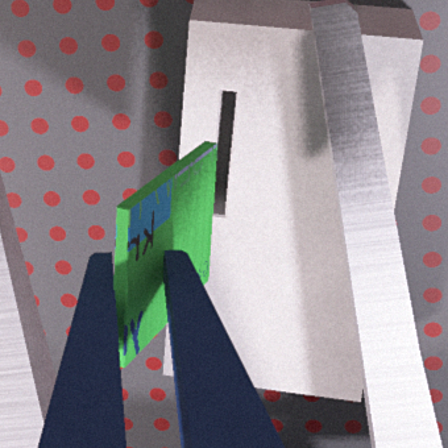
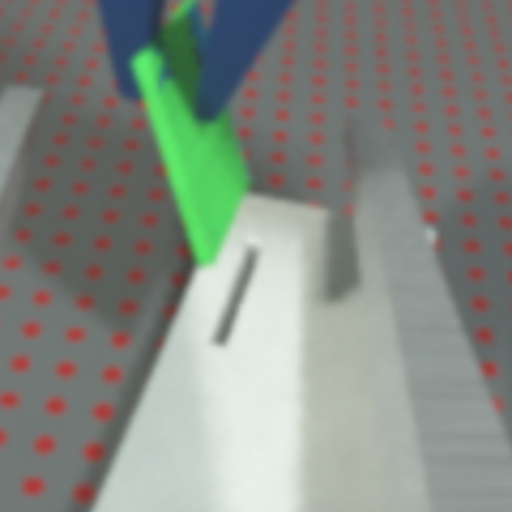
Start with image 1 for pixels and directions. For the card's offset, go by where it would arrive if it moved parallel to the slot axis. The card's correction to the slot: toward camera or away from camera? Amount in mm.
Toward camera, 2.3 mm.
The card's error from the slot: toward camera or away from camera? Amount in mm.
Away from camera, 2.3 mm.
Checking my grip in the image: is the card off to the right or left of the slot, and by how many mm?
Left, 1.5 mm
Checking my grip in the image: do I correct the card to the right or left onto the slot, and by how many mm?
Right, 1.5 mm
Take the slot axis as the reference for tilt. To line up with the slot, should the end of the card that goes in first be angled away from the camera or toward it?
toward
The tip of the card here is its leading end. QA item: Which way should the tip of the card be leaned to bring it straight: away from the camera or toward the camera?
The tip should be leaned 6° toward the camera.
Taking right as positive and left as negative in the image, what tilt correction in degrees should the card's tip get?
-19°
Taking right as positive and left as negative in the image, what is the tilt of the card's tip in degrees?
19°
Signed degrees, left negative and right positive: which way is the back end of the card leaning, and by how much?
-19°
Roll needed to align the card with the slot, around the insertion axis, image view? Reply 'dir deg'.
cw 3
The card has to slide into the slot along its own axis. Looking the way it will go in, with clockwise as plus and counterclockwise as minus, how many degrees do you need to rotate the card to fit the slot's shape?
+3°
